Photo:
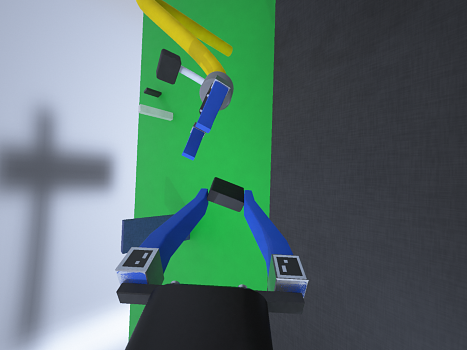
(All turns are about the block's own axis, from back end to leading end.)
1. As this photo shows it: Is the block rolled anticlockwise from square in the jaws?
no

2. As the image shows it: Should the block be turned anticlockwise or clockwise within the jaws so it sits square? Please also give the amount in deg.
anticlockwise, 21 degrees

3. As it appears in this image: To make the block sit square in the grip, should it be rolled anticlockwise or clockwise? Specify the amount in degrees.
anticlockwise, 21 degrees

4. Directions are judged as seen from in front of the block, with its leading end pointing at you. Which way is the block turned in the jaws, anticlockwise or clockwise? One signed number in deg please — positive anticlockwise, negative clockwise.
21
